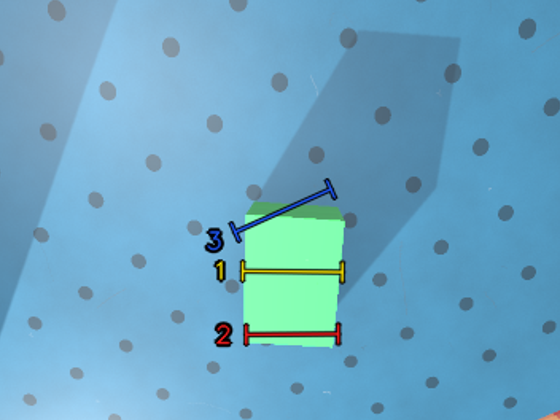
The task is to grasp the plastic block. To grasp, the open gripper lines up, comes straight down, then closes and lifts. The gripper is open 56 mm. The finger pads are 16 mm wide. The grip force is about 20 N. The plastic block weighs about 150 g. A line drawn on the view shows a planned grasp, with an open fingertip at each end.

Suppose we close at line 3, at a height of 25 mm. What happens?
It slips out as the fingers close.
